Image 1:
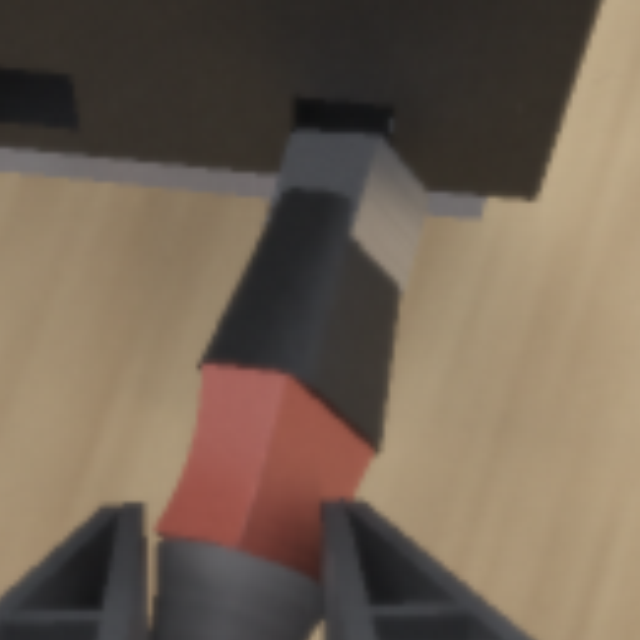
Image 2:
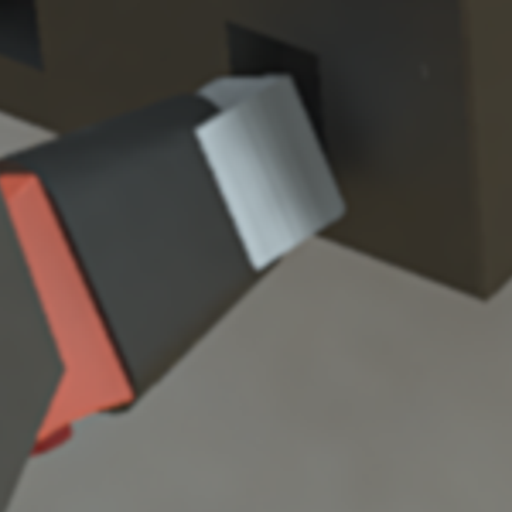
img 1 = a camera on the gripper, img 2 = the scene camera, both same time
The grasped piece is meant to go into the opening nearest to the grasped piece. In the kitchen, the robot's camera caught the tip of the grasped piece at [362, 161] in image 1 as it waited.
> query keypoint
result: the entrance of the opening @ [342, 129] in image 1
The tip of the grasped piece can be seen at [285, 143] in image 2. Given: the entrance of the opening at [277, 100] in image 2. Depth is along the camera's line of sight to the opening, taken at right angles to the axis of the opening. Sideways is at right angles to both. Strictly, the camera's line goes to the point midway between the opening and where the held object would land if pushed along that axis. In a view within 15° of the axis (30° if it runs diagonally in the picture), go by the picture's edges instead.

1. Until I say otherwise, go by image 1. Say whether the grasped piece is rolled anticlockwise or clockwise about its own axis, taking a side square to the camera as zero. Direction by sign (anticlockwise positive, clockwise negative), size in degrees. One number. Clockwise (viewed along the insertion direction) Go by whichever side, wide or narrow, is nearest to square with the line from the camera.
+30
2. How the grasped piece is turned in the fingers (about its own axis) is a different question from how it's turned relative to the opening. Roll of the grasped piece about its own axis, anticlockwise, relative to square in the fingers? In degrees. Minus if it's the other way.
+27
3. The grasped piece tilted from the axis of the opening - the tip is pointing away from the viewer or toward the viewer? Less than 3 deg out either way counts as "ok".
ok
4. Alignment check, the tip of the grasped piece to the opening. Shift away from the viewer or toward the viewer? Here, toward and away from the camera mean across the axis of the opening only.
toward
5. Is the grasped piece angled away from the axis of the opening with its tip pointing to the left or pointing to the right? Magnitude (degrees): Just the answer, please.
right, 10 deg
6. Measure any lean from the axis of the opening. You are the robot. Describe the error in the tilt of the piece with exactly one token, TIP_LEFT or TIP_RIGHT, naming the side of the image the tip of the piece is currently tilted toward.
TIP_RIGHT
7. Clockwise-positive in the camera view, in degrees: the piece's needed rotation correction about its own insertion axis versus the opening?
27°
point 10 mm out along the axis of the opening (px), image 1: [329, 245]
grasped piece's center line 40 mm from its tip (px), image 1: [227, 632]
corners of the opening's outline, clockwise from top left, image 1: [293, 96], [396, 106], [388, 161], [290, 151]
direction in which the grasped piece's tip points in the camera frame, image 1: [0.28, -0.91, 0.30]
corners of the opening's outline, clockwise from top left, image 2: [225, 19], [318, 54], [328, 181], [236, 146]
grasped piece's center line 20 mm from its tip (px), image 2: [73, 276]
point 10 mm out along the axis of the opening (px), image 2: [190, 172]
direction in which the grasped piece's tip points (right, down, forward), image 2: [0.66, -0.45, 0.60]
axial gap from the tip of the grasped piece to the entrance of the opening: 1.8 mm
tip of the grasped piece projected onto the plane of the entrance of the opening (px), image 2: [301, 130]
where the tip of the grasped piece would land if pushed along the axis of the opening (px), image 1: [365, 141]
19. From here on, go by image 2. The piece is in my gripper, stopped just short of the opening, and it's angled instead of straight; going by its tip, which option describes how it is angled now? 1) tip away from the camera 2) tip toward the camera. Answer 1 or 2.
2
